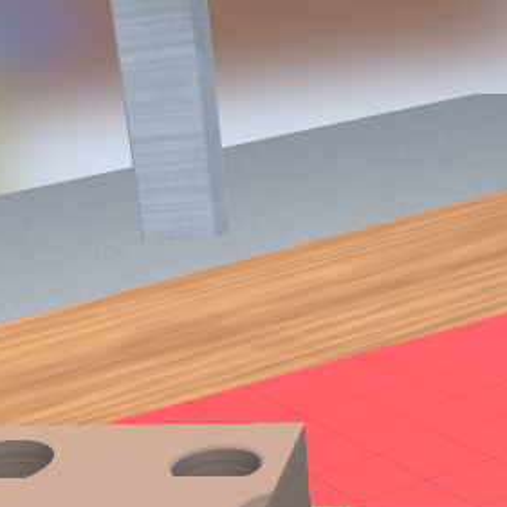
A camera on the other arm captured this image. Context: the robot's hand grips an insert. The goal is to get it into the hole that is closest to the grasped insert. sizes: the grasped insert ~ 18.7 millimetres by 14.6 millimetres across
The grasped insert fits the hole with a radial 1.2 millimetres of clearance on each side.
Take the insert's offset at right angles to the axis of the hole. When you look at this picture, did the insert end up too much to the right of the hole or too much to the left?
left
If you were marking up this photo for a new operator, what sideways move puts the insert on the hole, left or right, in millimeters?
Right, 1.0 mm
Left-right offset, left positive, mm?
1.0 mm
